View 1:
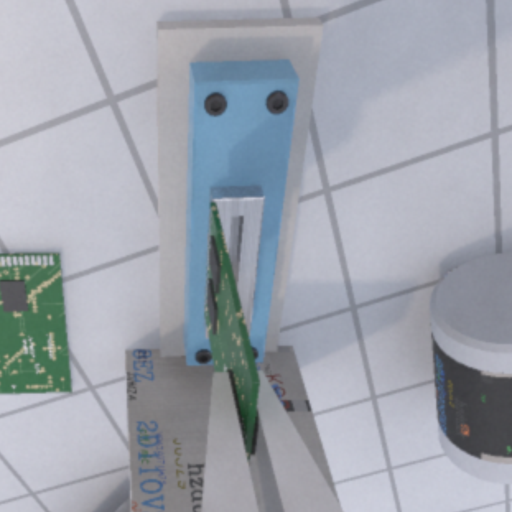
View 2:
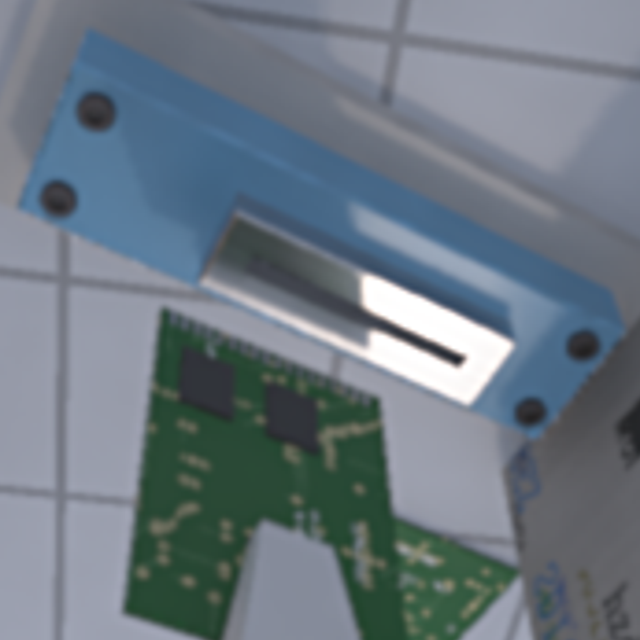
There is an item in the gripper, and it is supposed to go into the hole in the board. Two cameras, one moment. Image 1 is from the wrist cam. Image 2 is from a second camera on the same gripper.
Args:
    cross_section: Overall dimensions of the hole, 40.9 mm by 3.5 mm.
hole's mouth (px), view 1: (233, 274)
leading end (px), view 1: (209, 261)
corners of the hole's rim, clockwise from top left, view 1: (231, 216), (243, 215), (234, 325), (223, 325)
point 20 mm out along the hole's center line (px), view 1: (243, 316)
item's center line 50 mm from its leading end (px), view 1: (236, 390)
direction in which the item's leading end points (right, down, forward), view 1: [-0.08, -0.69, 0.72]
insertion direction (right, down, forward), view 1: [-0.07, -0.68, 0.73]
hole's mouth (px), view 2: (360, 315)
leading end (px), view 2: (273, 356)
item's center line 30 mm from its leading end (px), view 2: (273, 473)
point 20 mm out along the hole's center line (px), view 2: (364, 384)
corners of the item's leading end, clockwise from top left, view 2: (163, 305), (380, 397), (375, 404), (158, 313)
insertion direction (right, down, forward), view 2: [-0.02, -0.66, 0.75]
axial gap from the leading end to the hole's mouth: 8.8 mm
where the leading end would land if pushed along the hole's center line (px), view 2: (274, 326)
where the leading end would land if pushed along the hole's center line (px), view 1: (206, 243)
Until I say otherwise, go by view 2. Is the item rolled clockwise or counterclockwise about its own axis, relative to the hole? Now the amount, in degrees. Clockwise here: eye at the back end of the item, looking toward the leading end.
0°
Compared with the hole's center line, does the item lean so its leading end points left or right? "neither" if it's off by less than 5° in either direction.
neither
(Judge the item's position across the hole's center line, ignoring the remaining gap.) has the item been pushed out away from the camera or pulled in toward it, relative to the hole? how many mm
pushed out away from the camera, 2.1 mm
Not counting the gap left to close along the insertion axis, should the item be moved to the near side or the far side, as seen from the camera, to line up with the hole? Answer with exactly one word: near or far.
near
